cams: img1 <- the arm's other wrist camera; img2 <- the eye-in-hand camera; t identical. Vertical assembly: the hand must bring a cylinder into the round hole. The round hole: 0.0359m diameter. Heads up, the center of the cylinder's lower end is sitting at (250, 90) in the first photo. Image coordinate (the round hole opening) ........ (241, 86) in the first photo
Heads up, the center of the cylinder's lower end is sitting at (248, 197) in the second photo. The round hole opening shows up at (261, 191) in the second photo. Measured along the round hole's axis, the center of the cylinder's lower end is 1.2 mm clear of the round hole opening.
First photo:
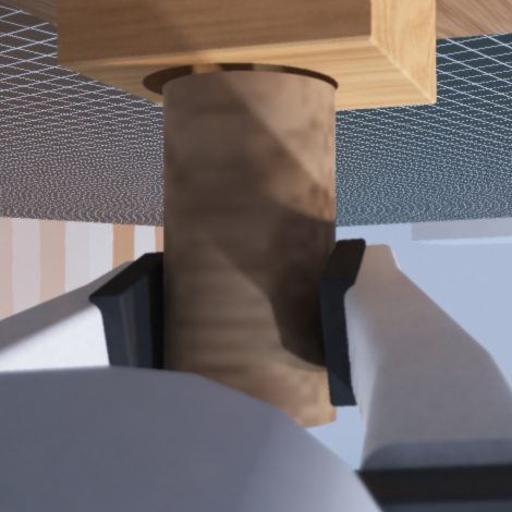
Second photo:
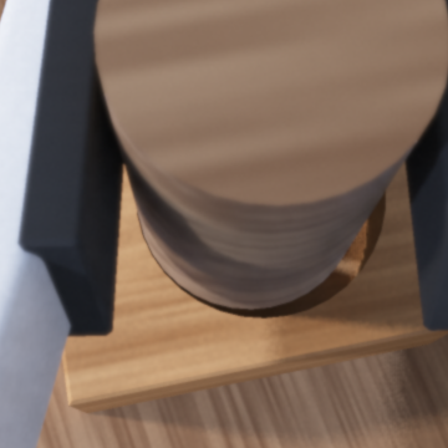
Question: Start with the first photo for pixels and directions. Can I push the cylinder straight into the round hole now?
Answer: Yes. It's lined up and straight, so push it straight in.
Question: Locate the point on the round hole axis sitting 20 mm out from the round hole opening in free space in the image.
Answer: (242, 194)
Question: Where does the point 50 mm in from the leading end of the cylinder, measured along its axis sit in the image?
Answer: (251, 364)
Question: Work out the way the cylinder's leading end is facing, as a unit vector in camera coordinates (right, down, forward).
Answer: [-0.01, -1.00, 0.02]
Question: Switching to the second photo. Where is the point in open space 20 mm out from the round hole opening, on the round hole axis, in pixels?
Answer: (267, 151)
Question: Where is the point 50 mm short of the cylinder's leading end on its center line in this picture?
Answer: (267, 71)
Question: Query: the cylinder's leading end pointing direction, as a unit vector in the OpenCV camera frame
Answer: [-0.02, 0.34, 0.94]
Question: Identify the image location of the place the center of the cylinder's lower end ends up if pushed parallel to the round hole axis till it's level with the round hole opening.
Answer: (248, 199)
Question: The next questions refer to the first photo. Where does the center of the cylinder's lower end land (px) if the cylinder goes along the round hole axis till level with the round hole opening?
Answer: (249, 84)
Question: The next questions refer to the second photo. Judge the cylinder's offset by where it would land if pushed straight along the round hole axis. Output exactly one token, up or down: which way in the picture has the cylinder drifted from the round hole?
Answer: down
